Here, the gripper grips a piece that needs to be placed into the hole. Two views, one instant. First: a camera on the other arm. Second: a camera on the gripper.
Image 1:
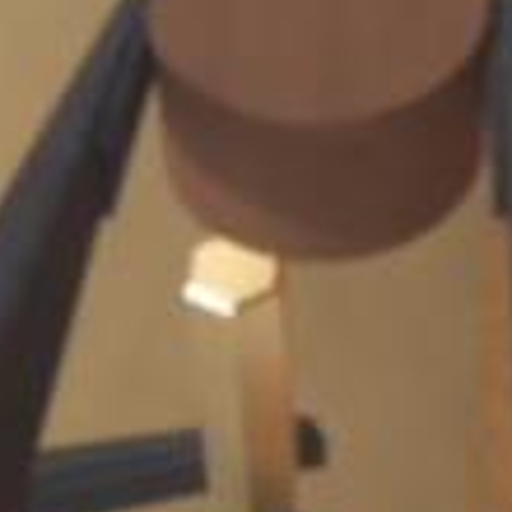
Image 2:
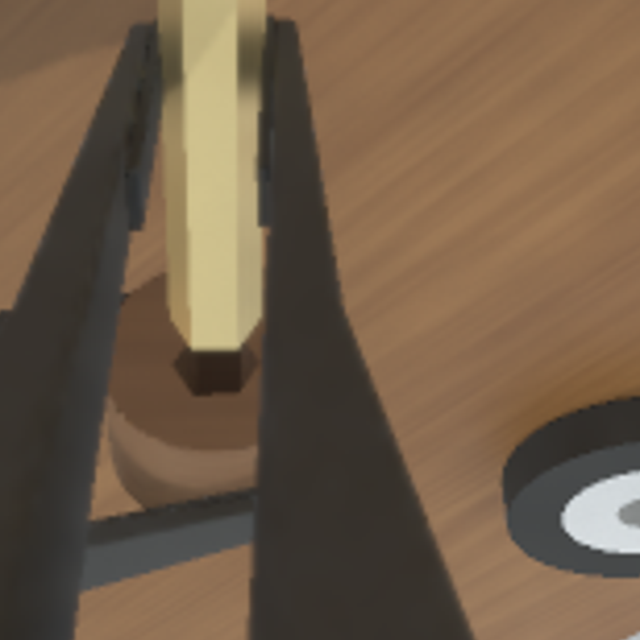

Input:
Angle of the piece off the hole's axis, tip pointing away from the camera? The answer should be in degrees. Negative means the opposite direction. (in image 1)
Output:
-2

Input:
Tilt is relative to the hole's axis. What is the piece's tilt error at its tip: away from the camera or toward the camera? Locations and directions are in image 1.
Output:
The tip is off by 2° toward the camera.

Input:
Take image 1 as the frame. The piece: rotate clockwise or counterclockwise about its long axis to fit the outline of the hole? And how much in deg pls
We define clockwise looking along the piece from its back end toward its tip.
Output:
0 degrees

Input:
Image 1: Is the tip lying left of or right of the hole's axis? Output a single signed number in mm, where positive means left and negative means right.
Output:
6.9

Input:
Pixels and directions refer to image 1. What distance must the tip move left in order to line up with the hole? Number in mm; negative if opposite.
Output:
-6.9

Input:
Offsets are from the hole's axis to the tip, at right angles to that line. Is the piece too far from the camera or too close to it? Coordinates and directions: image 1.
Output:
Too far from the camera, by 1.7 mm.
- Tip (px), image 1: [234, 267]
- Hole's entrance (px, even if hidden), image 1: [304, 142]
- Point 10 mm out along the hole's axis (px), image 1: [309, 223]
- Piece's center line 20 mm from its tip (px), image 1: [247, 401]
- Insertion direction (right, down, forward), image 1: [0.00, -0.80, -0.61]
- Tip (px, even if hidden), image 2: [215, 320]
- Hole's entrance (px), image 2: [216, 363]
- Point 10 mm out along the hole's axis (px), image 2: [212, 307]
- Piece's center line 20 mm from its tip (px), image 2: [213, 193]
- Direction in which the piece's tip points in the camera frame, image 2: [-0.02, 0.77, 0.64]
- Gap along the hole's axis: 16.7 mm
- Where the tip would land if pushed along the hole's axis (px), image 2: [222, 415]
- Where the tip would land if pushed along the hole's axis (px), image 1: [222, 135]

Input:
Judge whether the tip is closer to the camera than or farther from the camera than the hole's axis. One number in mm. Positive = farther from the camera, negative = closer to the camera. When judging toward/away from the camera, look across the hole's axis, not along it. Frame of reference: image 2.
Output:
-7.1

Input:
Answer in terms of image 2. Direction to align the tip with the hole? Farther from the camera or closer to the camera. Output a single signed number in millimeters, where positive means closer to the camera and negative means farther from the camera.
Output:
-7.1

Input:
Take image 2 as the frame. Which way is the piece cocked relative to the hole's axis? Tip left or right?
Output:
Left

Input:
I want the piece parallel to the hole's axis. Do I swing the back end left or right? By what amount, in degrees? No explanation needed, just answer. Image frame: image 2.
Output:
2 degrees left
